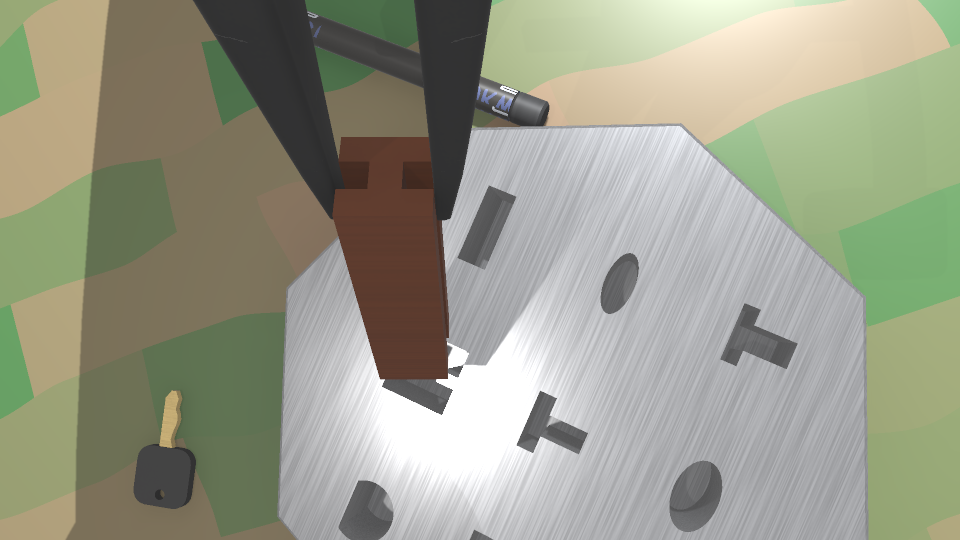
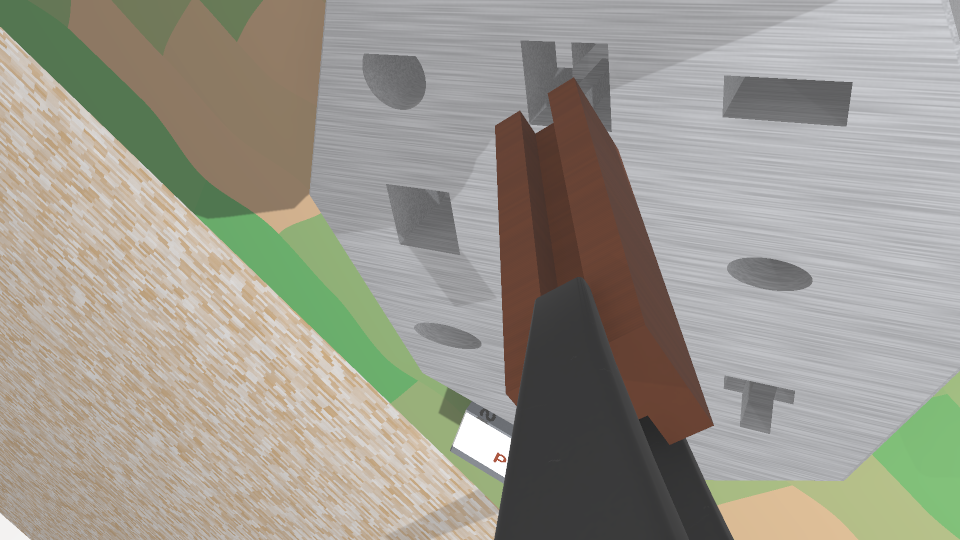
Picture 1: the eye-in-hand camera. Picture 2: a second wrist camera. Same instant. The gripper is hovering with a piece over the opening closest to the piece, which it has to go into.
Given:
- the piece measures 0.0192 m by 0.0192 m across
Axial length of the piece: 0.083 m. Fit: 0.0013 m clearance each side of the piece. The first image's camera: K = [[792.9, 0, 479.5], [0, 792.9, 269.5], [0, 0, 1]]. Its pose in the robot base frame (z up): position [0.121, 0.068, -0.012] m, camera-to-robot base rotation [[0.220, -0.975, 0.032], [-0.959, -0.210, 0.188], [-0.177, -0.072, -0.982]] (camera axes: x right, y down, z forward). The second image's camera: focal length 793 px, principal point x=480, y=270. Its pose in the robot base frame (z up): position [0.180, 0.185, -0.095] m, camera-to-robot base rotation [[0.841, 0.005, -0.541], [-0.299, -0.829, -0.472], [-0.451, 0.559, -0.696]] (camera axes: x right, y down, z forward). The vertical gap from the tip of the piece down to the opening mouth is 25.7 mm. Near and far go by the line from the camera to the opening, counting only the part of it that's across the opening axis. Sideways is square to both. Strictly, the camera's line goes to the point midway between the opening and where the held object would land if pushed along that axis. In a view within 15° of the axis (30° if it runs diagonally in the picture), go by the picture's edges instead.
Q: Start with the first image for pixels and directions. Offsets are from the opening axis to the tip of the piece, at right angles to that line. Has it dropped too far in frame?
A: No

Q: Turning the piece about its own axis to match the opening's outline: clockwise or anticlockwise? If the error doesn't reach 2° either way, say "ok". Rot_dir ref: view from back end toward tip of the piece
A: Clockwise

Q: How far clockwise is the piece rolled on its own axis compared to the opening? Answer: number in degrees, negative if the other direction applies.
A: -26

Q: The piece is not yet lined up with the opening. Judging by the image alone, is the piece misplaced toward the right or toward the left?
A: Toward the right

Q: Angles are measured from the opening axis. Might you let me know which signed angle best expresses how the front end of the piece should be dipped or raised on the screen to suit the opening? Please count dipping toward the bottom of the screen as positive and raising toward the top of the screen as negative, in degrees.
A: -26°
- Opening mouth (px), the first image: x=425, y=369
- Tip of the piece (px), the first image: x=415, y=348
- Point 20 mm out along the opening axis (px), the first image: x=408, y=373
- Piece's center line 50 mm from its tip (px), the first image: x=400, y=260
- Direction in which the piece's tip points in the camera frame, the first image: [0.00, 0.50, 0.87]
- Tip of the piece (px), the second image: x=557, y=137
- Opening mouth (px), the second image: x=566, y=86
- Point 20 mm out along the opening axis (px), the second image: x=532, y=122
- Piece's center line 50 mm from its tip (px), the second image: x=582, y=265
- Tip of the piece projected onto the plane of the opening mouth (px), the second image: x=598, y=89
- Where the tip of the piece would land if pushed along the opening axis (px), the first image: x=435, y=346

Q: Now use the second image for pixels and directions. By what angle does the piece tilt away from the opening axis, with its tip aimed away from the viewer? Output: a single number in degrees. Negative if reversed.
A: 20

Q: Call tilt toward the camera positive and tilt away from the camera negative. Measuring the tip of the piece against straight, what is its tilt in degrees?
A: -20°

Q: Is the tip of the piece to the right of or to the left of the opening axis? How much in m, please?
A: Right, 0.0062 m
